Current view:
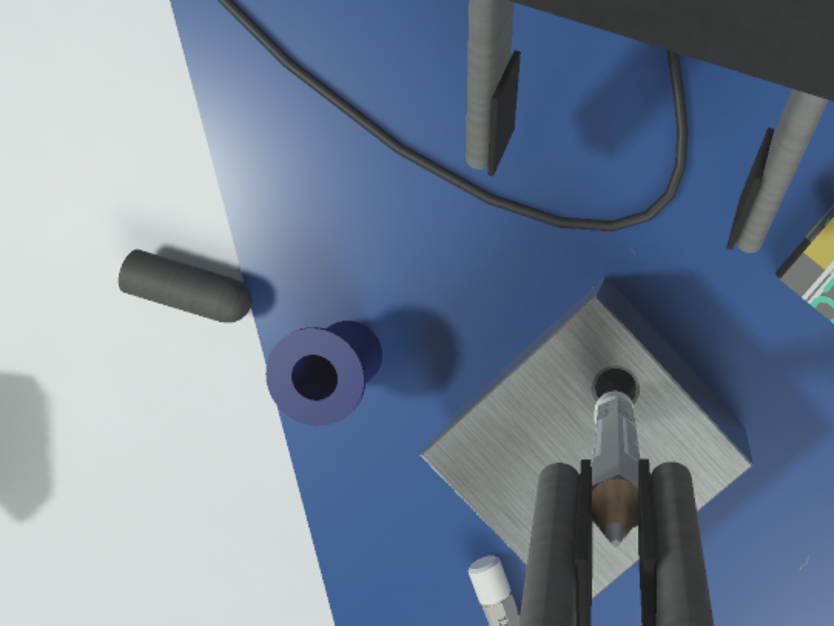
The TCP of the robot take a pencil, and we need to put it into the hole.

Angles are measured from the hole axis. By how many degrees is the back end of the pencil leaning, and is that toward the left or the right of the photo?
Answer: 2°, toward the right.
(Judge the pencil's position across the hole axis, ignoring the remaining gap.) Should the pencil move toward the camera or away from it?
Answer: toward
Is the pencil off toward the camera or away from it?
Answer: away
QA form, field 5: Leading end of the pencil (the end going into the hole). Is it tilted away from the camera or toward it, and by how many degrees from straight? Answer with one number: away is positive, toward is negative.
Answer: 8°
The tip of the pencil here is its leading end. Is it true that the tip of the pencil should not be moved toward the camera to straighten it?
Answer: No
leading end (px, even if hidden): [614, 410]
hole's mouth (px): [615, 389]
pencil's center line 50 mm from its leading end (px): [614, 445]
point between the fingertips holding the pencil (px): [615, 506]
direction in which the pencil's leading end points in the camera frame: [0.00, -0.06, 1.00]
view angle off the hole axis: 15°
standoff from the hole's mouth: 3.6 mm
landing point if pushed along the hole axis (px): [615, 406]
